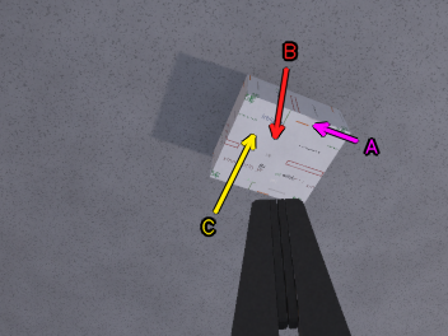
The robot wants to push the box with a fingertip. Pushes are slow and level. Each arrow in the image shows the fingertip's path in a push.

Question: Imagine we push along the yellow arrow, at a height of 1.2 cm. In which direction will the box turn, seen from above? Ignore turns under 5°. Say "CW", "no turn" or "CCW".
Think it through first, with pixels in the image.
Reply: The push goes from (215, 211) to (252, 136).
In the image, it goes mostly up.
The center of mass is at (276, 142).
The push's line passes left of the center of mass.
Pushing up, left of the center of mass, turns it clockwise.
Answer: CW
